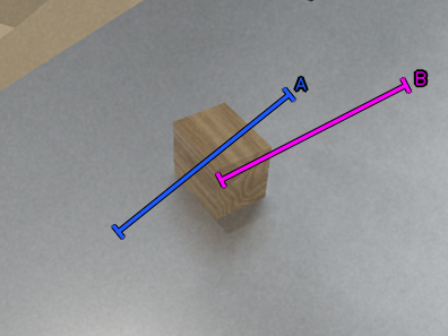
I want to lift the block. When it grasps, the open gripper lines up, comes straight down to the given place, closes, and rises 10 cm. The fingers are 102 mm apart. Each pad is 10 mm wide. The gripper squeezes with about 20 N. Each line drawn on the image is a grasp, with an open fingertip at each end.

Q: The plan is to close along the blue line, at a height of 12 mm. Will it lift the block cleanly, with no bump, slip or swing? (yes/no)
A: yes
